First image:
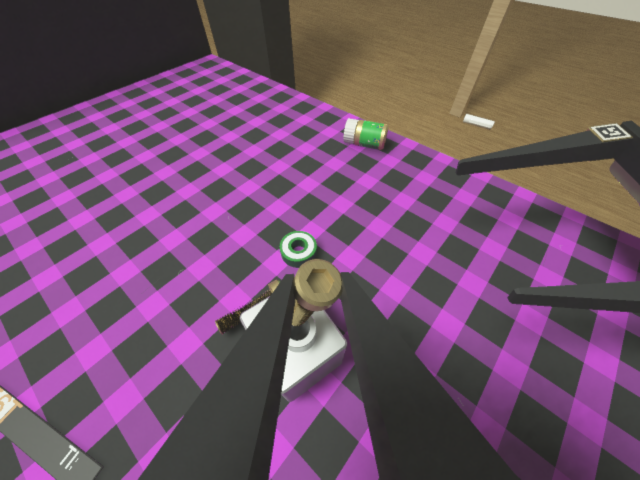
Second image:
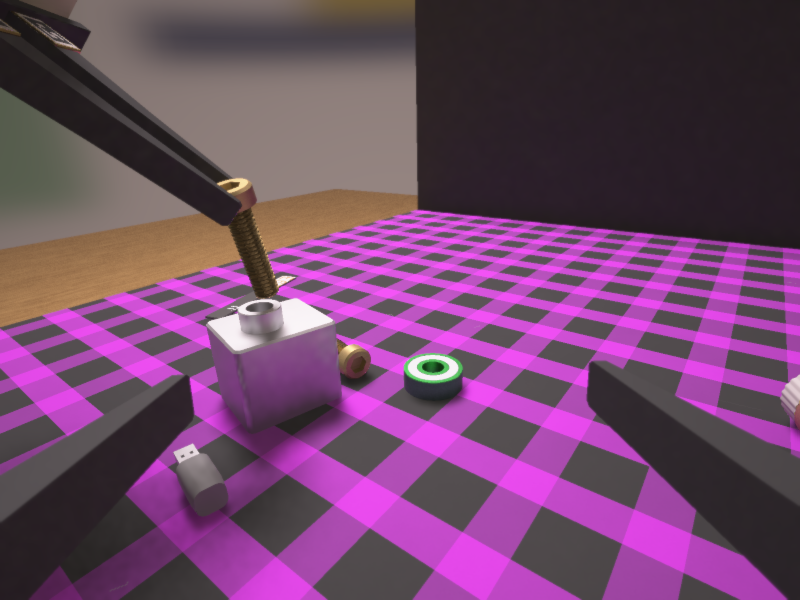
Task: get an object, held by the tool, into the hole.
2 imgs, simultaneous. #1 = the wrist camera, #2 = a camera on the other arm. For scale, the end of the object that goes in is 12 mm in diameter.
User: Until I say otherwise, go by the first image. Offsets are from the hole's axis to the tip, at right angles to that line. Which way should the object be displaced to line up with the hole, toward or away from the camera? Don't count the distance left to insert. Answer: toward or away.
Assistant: toward
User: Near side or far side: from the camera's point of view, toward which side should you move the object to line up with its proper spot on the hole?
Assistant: Near side
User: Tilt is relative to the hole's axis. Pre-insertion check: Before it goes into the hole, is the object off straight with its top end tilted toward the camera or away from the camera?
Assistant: Its top end is tilted 10.1° toward the camera.
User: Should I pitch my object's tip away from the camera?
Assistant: No.
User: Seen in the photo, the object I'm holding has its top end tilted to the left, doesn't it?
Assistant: No
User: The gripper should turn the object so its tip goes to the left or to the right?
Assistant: So the tip goes to the right.
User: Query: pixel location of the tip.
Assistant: (296, 315)
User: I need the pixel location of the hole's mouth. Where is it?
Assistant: (297, 328)
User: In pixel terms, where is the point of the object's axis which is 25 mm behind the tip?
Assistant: (305, 301)
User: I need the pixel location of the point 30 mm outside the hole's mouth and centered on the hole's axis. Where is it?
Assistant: (293, 307)
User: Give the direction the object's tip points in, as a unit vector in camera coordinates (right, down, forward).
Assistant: [-0.24, 0.48, 0.85]
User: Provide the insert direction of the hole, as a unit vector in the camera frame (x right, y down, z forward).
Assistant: [0.01, 0.59, 0.81]
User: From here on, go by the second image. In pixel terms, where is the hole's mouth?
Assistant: (259, 306)
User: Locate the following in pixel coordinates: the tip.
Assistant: (267, 292)
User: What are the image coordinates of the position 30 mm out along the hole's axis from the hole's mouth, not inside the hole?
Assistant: (249, 246)
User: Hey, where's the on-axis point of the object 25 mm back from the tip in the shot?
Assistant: (250, 246)
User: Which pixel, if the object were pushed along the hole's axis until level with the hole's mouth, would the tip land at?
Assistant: (269, 306)
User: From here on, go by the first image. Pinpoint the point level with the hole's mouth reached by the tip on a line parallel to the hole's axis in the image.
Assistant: (297, 319)
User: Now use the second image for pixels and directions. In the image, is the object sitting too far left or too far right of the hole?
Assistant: Right
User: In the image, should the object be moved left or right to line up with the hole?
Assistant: Left
